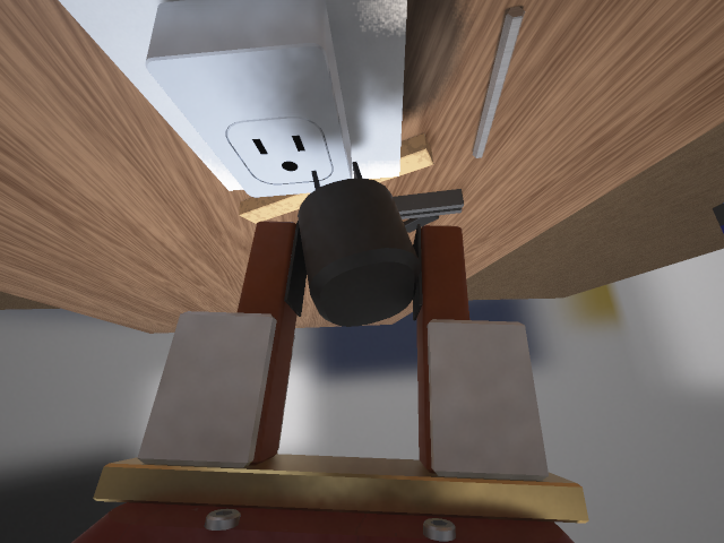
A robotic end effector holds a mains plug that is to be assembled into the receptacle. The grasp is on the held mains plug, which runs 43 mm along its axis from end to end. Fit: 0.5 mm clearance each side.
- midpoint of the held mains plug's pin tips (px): (338, 186)
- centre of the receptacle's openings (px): (284, 155)
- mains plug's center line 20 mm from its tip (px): (350, 231)
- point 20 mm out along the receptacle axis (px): (283, 207)
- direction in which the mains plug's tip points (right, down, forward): [-0.25, -0.80, 0.54]
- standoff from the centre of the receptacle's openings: 14.1 mm
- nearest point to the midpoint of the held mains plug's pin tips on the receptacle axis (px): (283, 191)
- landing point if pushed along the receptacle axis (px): (337, 150)
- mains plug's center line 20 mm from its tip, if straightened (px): (340, 242)
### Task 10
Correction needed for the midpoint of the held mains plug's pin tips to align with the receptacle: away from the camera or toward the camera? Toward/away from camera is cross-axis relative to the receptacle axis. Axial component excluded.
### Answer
away
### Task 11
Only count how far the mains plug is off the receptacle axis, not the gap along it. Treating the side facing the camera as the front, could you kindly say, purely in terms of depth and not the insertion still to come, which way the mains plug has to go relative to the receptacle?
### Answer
Toward the back
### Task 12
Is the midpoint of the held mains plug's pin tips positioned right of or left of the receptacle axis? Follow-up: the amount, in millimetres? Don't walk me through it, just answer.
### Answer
17.6 mm right
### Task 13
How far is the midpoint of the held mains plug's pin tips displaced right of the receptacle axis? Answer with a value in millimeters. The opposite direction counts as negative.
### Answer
17.6
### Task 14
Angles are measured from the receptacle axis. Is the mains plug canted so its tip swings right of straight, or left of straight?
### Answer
Left
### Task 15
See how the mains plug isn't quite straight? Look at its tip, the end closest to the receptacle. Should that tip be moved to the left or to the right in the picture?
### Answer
Right
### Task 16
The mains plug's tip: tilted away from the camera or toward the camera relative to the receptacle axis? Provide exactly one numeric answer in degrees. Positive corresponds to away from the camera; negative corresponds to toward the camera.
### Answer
17
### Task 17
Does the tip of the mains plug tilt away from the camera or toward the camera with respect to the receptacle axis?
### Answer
away
